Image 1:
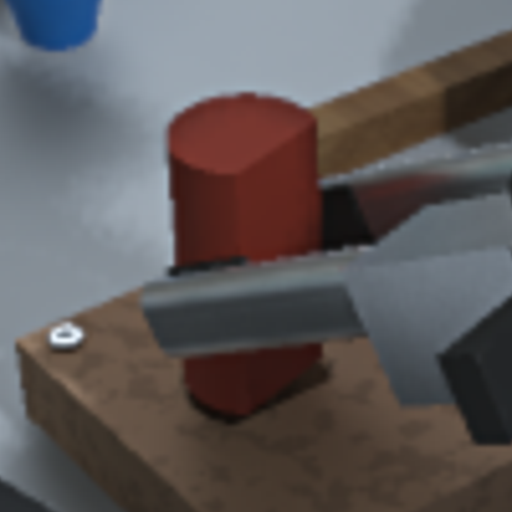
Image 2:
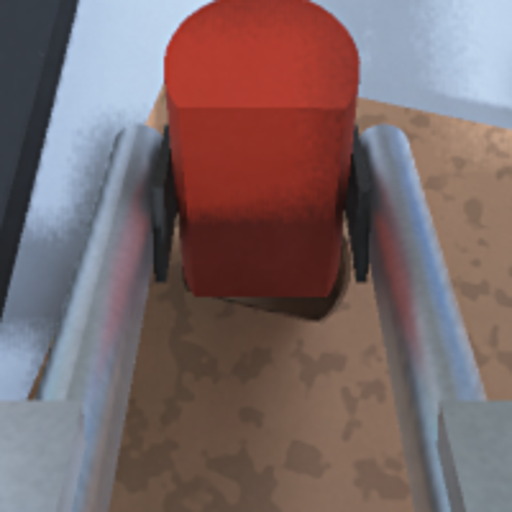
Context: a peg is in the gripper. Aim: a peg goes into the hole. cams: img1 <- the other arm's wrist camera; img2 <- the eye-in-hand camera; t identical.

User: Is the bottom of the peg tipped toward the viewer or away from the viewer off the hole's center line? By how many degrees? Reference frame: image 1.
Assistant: 0°
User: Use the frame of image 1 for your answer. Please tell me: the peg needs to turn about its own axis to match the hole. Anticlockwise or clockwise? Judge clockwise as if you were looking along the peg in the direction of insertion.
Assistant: clockwise
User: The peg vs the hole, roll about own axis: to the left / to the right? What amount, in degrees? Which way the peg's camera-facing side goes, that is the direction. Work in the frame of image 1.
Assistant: 15° right
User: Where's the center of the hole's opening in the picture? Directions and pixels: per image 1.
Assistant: x=257, y=378
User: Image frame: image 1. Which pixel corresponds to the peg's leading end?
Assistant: x=254, y=370
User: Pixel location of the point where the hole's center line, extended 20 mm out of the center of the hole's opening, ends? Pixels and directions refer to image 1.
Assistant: x=250, y=261
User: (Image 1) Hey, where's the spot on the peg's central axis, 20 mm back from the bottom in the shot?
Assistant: x=248, y=252
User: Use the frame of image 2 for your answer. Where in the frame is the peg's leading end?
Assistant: x=260, y=254
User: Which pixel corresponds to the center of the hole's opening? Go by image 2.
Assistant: x=266, y=261
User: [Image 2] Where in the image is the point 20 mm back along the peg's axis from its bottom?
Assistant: x=261, y=165
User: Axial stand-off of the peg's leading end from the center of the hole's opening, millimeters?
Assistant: 2.1 mm
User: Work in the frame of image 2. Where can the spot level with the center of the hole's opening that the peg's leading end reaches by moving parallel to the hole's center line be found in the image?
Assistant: x=260, y=263
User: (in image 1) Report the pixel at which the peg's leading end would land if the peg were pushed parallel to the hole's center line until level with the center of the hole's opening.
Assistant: x=255, y=382
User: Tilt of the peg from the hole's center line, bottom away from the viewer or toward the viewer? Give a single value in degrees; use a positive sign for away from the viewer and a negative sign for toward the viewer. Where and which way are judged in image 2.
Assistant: 1
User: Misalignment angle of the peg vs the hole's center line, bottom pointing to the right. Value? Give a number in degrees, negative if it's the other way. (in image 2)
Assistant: 0
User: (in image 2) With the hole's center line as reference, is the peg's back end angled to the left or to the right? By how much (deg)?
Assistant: 0°
